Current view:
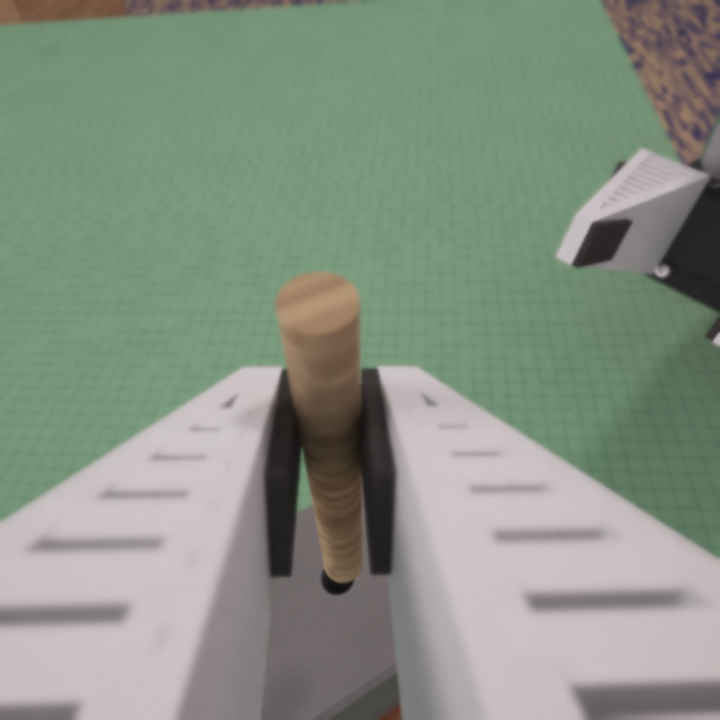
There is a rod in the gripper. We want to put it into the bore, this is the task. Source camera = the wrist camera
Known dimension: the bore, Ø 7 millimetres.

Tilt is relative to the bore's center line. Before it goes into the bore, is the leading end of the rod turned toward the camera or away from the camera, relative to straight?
away

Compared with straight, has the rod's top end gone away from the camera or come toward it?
Toward

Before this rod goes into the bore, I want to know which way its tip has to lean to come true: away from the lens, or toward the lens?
Toward the lens

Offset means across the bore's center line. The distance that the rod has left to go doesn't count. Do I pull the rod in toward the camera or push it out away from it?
Push it out away from the camera, 5.3 mm.

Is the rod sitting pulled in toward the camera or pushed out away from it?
Pulled in toward the camera, 5.3 mm.

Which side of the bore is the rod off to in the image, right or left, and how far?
Right, 1.8 mm

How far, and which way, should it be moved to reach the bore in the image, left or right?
1.8 mm left

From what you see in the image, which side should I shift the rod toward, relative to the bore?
The left

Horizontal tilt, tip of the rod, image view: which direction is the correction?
Right

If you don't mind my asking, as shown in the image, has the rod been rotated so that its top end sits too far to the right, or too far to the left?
Its top end sits 3° too far to the right.
